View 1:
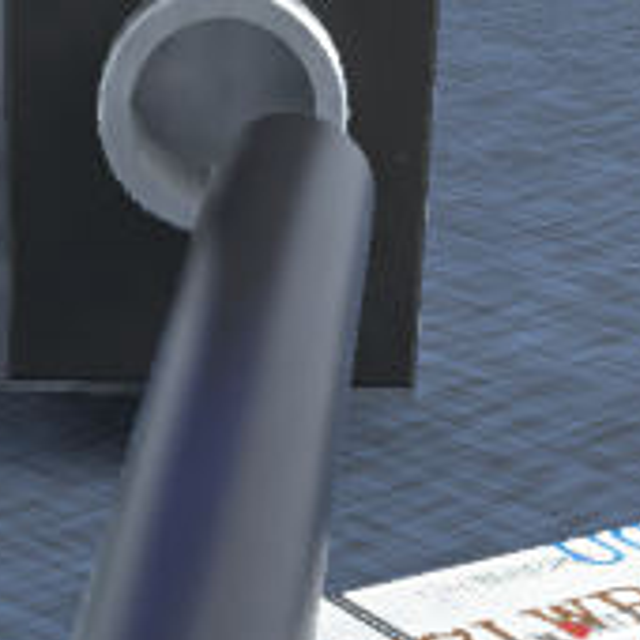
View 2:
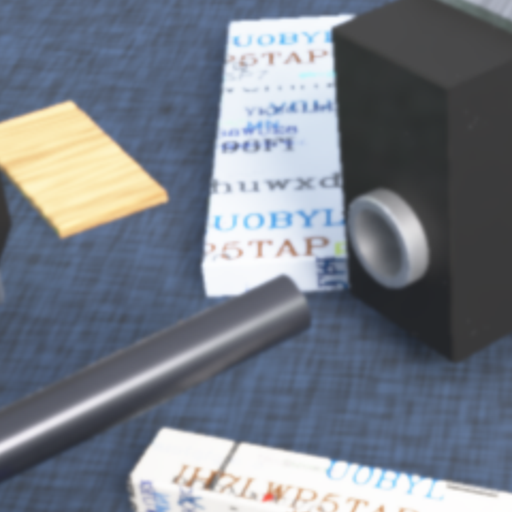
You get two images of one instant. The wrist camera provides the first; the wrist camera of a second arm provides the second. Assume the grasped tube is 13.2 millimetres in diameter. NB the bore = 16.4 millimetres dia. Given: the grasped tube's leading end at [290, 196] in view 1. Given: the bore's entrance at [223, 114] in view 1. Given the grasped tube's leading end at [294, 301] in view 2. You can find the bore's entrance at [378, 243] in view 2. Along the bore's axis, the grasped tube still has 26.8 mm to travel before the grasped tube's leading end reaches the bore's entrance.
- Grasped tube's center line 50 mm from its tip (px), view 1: [232, 464]
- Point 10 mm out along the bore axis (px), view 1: [225, 142]
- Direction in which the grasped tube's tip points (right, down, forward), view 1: [0.09, -0.56, 0.83]
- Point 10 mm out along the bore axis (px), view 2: [342, 261]
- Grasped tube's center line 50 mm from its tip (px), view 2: [80, 407]
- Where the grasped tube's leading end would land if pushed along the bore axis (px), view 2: [392, 252]
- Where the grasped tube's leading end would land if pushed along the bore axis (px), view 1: [277, 115]
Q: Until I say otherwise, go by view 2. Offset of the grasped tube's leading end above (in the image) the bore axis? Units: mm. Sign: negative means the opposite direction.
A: -3.0
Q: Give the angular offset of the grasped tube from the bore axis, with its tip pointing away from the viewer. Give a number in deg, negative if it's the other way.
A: -8
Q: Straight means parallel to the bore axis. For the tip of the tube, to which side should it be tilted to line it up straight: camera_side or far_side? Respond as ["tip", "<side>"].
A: ["tip", "far_side"]
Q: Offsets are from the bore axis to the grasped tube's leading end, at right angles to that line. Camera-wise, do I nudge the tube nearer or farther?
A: farther
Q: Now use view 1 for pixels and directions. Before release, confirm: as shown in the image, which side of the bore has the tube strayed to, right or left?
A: Right
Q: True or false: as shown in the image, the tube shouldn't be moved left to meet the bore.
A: False
